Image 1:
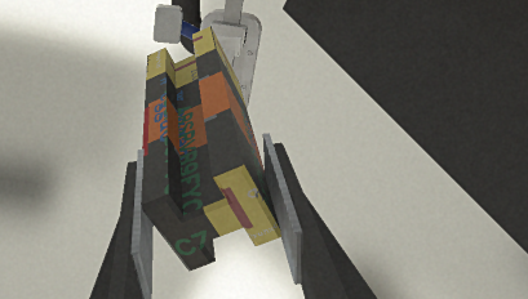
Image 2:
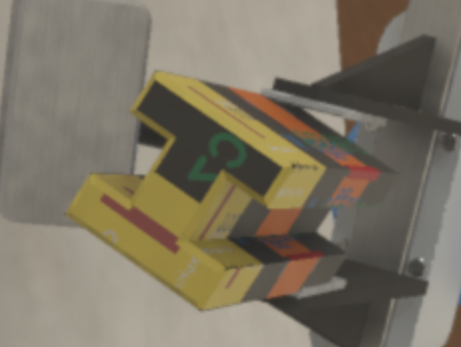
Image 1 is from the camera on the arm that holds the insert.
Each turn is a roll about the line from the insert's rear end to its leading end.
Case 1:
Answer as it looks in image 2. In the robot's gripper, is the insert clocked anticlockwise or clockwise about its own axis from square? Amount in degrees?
19 degrees clockwise

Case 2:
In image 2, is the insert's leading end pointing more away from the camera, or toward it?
toward

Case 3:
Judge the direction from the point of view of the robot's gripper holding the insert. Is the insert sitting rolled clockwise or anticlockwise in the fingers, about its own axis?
anticlockwise

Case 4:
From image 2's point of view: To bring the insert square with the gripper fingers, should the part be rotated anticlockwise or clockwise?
anticlockwise

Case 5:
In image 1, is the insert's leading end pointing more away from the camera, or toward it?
away

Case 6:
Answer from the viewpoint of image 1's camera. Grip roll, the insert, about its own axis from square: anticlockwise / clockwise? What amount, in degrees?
19 degrees anticlockwise
